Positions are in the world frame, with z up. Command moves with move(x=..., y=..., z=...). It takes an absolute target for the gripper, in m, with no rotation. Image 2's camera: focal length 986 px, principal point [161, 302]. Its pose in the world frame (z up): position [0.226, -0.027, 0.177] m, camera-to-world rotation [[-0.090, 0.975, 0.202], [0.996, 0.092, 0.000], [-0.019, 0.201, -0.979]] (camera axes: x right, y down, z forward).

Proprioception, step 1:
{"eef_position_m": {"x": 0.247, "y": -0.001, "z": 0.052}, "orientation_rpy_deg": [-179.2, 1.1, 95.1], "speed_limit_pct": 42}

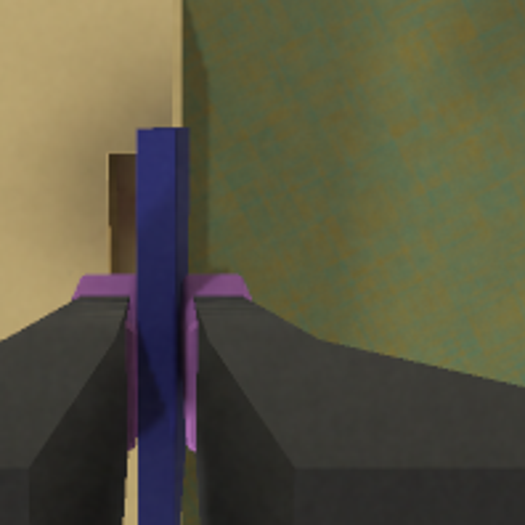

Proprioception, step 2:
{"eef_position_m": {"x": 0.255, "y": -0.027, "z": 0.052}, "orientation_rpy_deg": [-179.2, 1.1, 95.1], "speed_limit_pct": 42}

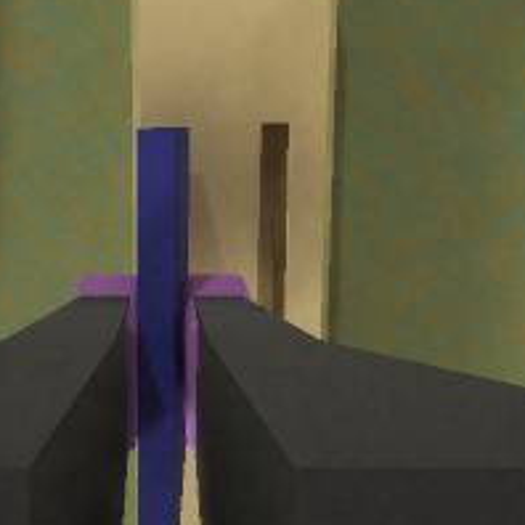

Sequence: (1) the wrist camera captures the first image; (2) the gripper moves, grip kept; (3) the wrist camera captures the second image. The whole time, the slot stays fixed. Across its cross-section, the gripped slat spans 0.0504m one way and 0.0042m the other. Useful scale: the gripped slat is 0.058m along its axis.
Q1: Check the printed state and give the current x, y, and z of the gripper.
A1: {"x": 0.255, "y": -0.027, "z": 0.052}
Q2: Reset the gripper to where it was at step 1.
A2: move(x=0.247, y=-0.001, z=0.052)
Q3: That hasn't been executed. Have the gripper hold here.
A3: move(x=0.255, y=-0.027, z=0.052)
